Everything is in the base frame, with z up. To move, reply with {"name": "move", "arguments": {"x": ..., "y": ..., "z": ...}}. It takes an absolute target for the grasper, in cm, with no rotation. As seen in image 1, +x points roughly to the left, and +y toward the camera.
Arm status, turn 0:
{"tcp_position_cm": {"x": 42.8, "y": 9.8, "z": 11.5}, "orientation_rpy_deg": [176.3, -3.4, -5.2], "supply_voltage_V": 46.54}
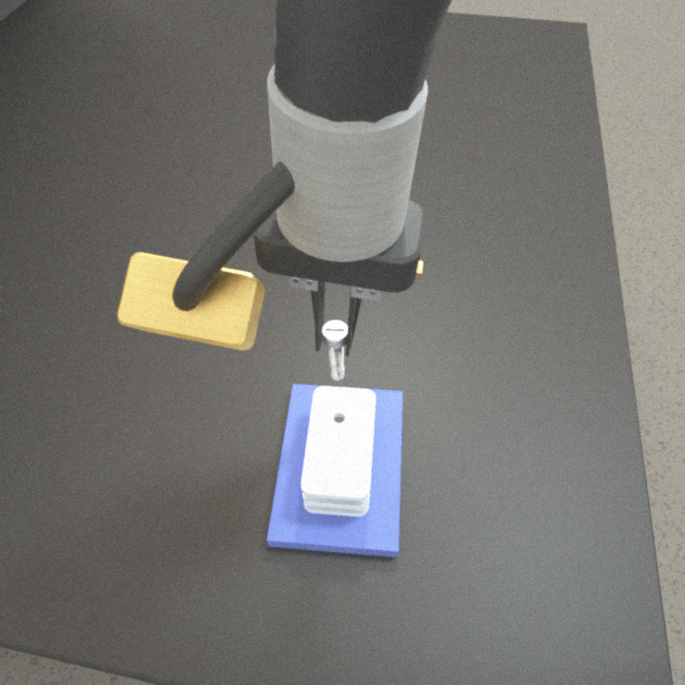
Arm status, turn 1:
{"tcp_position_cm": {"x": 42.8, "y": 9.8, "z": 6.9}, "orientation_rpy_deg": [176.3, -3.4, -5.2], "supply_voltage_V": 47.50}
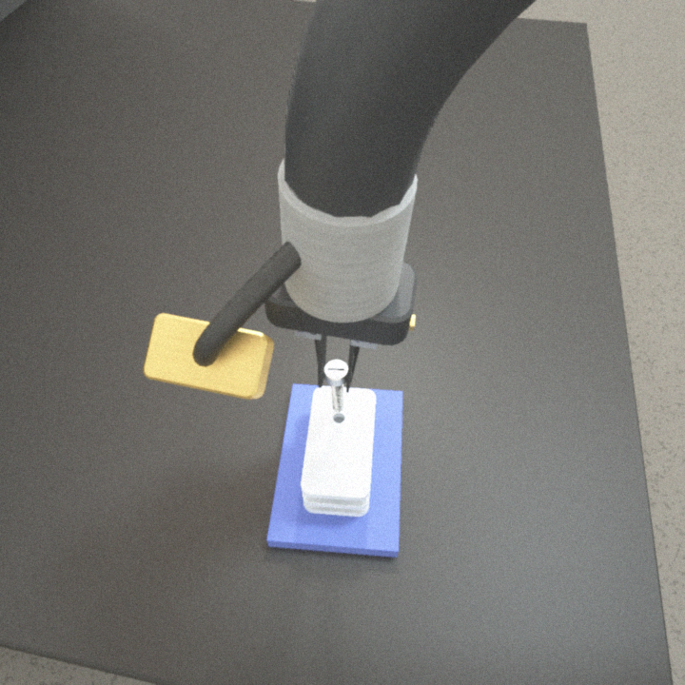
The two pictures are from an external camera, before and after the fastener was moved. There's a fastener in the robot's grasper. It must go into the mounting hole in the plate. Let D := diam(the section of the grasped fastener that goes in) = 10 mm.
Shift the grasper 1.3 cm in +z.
{"name": "move", "arguments": {"x": 42.8, "y": 9.8, "z": 8.2}}

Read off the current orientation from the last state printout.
[176.3, -3.4, -5.2]
